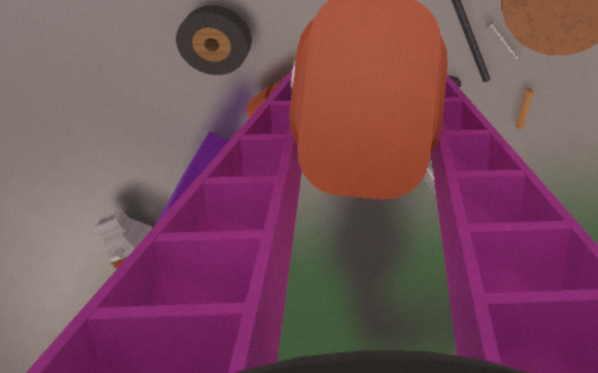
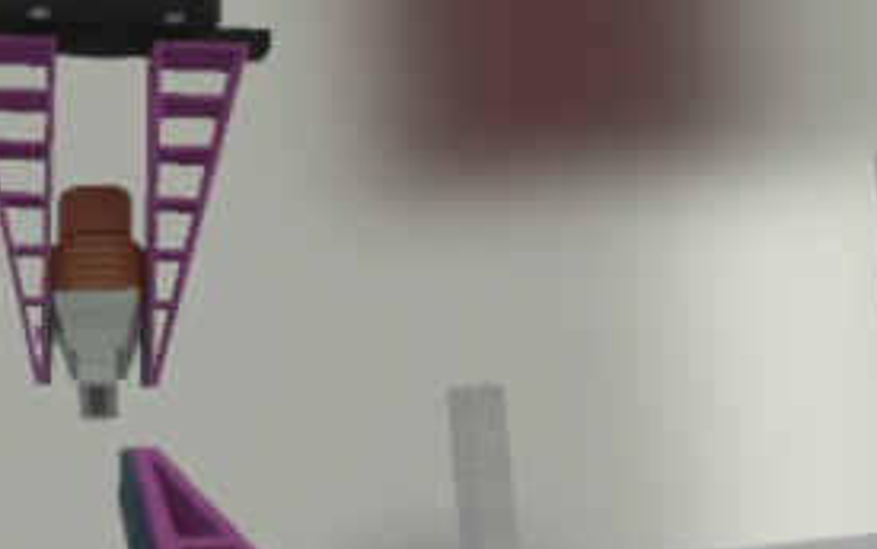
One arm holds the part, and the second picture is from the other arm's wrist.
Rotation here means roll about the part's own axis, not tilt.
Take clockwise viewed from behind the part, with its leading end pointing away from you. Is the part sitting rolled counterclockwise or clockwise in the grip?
clockwise

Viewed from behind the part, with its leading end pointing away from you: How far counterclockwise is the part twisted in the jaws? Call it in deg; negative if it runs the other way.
-6.5

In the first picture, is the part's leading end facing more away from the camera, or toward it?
away
